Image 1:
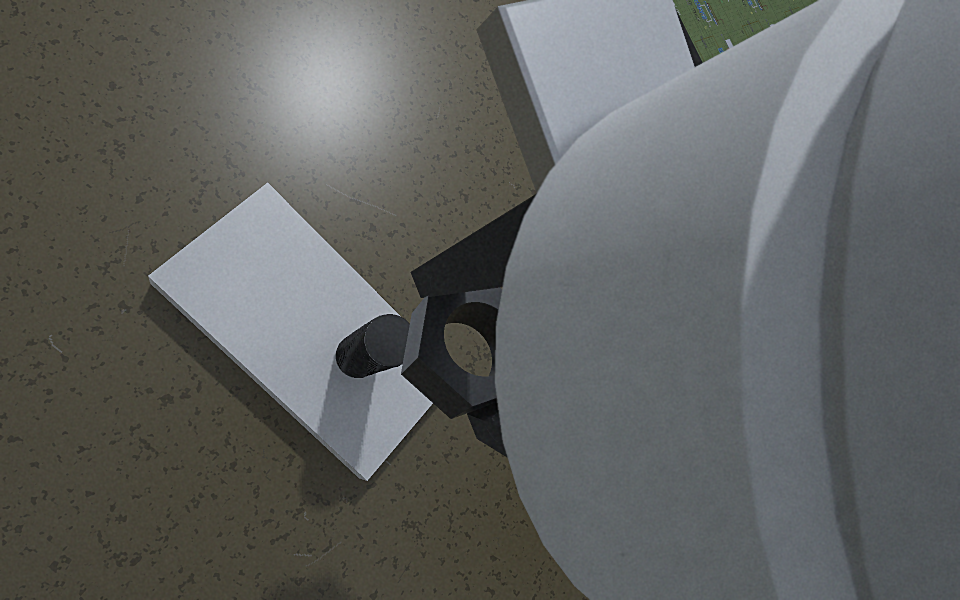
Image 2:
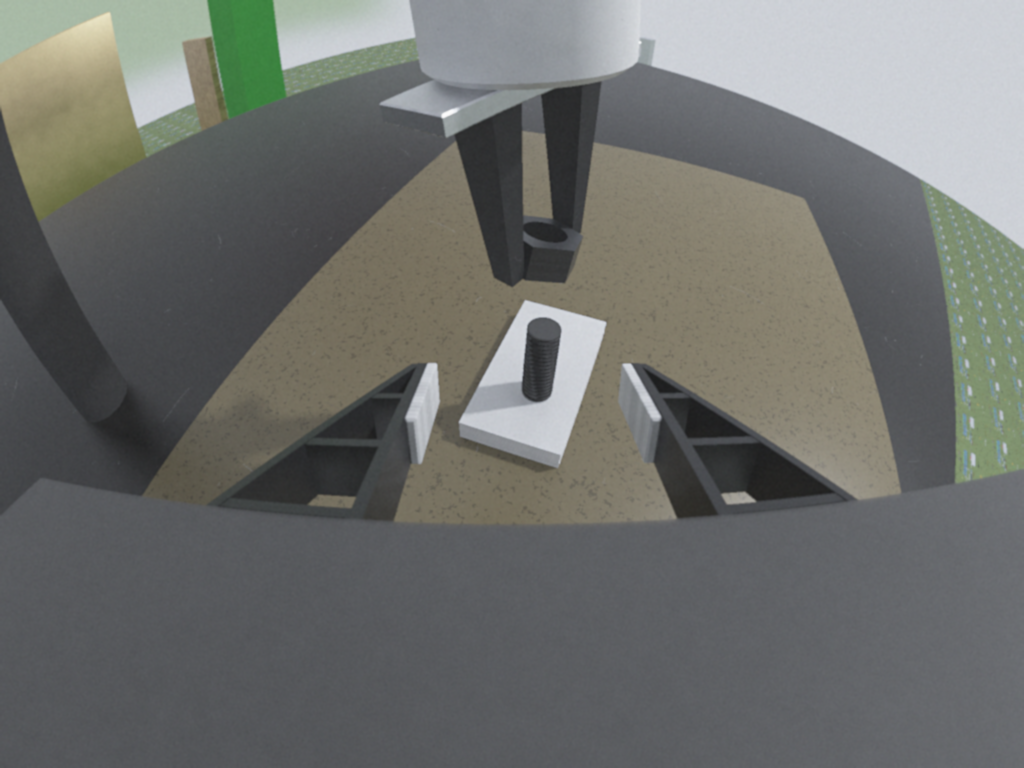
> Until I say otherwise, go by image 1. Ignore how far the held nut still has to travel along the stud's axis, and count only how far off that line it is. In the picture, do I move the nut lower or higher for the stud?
Move it higher in the picture.
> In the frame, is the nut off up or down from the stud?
down
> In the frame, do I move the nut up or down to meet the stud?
up
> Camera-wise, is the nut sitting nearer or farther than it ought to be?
farther
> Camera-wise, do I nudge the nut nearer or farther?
nearer
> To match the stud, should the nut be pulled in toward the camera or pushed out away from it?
Pulled in
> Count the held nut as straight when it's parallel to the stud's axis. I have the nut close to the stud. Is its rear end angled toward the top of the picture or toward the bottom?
Top
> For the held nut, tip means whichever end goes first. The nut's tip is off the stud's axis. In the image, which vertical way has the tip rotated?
Down
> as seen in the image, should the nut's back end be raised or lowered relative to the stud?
it should be lowered.
